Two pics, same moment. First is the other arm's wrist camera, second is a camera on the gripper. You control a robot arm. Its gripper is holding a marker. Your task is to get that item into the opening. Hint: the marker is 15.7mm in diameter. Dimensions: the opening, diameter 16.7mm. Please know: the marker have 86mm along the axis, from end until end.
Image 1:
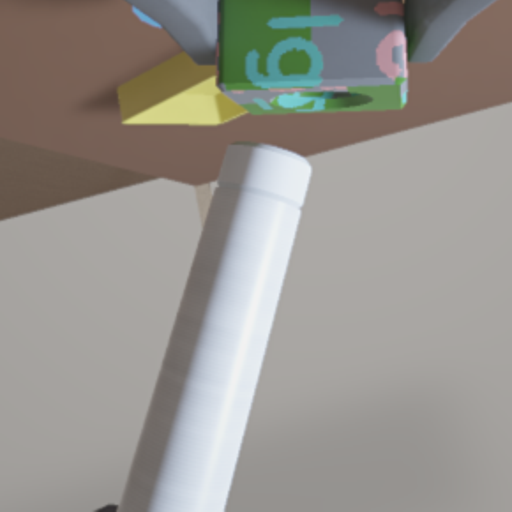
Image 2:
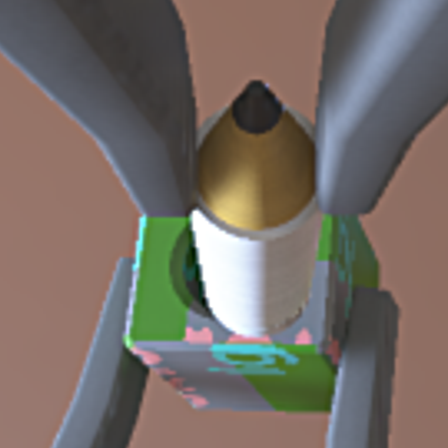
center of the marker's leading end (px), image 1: (270, 153)
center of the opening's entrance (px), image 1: (321, 100)
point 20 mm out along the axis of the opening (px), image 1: (323, 206)
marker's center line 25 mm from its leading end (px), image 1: (230, 295)
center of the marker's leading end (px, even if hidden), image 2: (258, 286)
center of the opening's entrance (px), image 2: (228, 260)
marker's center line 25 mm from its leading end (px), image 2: (258, 247)
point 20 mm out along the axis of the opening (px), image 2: (193, 212)
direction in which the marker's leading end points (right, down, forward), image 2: [-0.02, 0.32, 0.95]
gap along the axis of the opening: 11 mm
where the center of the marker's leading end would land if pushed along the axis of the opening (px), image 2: (275, 308)
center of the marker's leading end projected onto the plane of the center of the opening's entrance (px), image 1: (270, 95)
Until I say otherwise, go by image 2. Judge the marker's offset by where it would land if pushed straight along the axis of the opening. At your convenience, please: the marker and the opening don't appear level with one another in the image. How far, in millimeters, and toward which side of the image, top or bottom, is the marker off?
Toward the bottom, 9 mm
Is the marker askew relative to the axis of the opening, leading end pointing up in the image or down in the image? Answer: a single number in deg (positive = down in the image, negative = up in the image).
-8
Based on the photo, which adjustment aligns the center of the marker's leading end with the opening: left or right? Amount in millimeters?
8 mm left
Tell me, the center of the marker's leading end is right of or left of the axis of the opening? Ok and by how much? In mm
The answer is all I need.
8 mm right
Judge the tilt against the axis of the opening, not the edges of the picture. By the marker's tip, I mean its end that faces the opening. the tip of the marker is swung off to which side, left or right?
left
